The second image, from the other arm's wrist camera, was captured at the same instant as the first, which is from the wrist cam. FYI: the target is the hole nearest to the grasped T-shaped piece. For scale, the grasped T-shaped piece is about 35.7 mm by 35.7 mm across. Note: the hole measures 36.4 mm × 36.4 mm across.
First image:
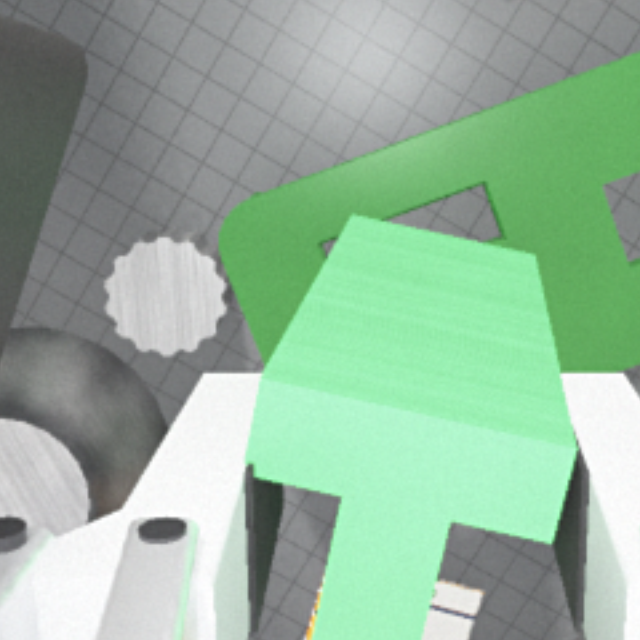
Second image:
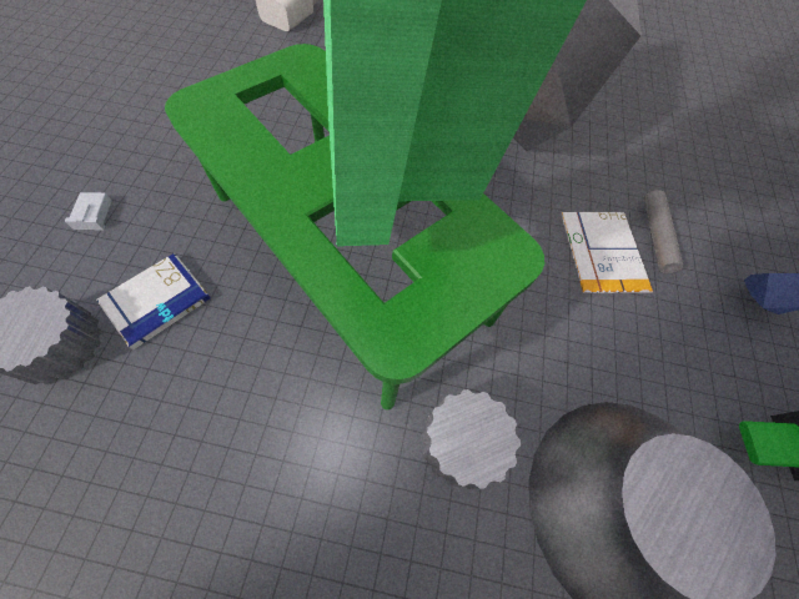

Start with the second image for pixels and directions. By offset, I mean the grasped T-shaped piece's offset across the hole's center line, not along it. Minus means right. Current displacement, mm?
-2 mm
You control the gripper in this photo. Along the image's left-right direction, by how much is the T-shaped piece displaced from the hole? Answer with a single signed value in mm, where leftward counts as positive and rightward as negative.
-2 mm
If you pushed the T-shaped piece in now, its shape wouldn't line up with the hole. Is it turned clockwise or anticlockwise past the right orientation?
It's turned clockwise past it.
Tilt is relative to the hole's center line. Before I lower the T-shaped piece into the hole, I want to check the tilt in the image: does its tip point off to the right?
No
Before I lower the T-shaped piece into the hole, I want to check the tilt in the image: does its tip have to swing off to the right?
Yes
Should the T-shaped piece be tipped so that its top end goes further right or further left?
left
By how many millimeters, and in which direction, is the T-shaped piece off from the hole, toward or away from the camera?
2 mm toward the camera
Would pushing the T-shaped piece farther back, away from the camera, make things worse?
No
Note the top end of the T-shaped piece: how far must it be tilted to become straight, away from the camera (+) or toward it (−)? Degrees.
4°
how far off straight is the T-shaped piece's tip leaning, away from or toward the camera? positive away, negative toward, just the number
+4°
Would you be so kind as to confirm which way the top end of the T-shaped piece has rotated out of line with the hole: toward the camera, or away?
Toward
